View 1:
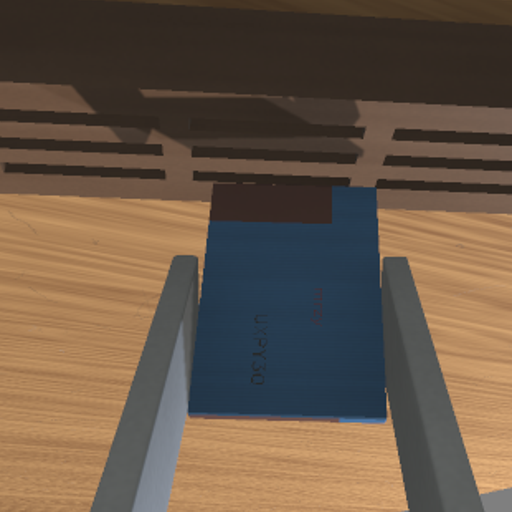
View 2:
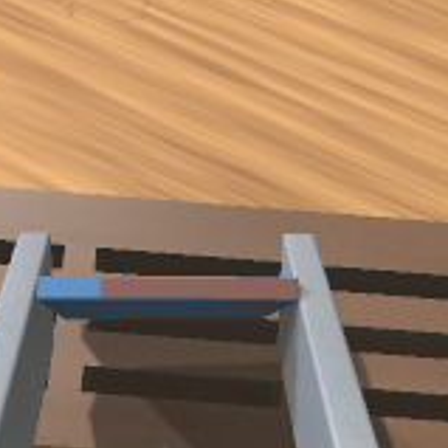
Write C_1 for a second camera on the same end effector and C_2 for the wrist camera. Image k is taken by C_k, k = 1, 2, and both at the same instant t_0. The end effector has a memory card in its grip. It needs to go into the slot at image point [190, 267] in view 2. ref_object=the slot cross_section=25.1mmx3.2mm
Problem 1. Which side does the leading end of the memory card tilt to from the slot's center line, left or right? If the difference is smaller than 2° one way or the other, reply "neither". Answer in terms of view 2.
neither
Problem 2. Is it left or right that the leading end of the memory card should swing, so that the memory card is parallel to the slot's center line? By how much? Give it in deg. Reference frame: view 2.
Right, 1°
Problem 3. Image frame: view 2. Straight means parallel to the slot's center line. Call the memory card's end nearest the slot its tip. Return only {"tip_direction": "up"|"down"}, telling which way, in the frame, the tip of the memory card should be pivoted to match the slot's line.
{"tip_direction": "down"}
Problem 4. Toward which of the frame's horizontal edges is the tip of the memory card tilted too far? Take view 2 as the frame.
Toward the top edge
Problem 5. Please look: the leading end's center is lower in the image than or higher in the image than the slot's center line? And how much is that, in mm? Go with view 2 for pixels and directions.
Lower, 6.0 mm
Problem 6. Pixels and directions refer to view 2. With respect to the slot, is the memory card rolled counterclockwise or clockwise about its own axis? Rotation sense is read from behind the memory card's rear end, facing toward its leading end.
Counterclockwise
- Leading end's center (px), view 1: [294, 187]
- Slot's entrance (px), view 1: [271, 179]
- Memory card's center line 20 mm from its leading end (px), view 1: [290, 321]
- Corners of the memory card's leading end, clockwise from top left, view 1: [213, 181], [376, 186], [374, 193], [214, 189]
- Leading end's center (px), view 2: [162, 310]
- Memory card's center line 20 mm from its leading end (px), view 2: [165, 298]
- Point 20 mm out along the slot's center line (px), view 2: [194, 241]
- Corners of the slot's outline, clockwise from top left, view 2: [96, 247], [285, 262], [284, 287], [93, 271]
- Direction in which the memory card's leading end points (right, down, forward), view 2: [-0.04, 0.36, 0.93]
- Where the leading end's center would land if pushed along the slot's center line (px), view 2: [162, 314]
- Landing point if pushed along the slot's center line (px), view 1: [294, 160]
